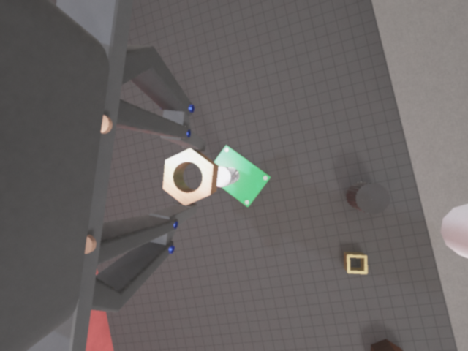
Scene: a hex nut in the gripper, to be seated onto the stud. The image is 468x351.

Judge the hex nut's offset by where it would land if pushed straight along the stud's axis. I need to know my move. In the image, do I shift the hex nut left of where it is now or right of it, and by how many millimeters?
Right of it, 12.0 mm
